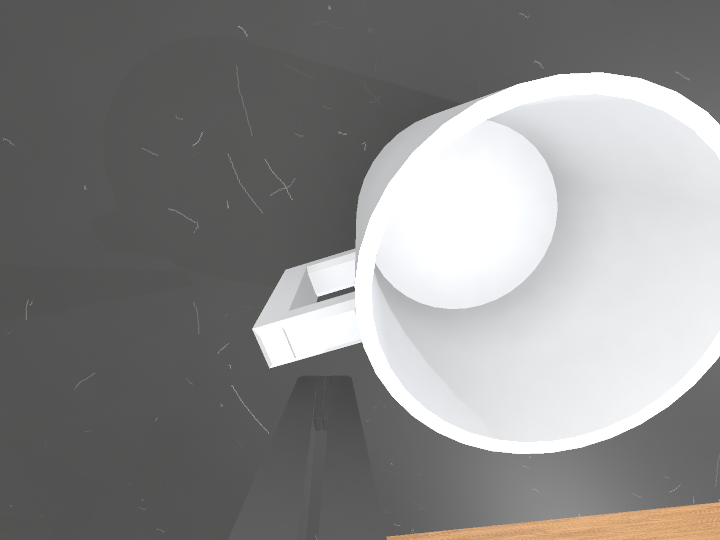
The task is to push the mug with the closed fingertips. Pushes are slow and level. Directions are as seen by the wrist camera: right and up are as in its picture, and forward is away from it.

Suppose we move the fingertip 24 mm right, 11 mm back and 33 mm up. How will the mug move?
It slides, and turns clockwise by about 10° (seen from above).

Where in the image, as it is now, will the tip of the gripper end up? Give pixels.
[411, 266]

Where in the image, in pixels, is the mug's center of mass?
[466, 244]

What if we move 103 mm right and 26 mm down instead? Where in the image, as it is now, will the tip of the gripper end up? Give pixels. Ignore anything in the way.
[677, 468]

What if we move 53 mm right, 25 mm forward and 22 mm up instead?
[479, 299]

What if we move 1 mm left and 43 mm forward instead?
[333, 350]

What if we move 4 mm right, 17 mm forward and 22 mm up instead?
[343, 301]
